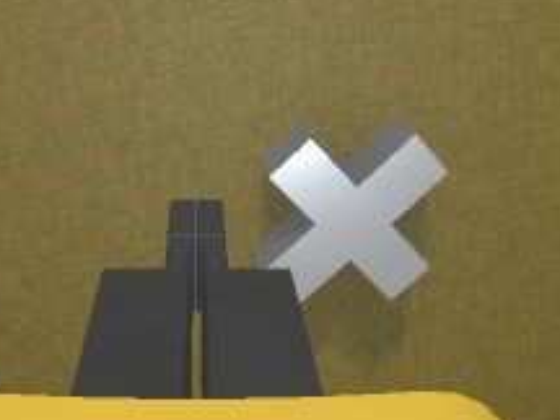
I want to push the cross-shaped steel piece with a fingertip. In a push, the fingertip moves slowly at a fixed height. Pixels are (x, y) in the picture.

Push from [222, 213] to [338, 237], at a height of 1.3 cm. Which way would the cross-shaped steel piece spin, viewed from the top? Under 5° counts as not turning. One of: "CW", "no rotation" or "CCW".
CCW
